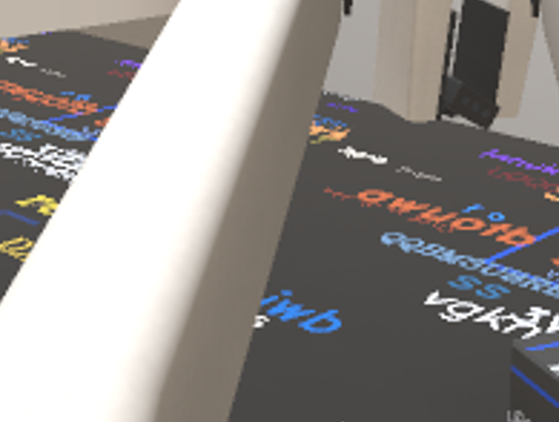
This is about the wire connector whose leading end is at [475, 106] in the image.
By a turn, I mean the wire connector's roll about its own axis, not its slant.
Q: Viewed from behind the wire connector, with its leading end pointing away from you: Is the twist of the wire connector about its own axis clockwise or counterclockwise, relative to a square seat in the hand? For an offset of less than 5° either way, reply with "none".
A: Counterclockwise
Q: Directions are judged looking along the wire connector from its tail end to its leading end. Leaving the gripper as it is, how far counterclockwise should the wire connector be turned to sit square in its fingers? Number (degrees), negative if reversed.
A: -29
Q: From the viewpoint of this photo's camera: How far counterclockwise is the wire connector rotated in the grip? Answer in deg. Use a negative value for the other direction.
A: -29
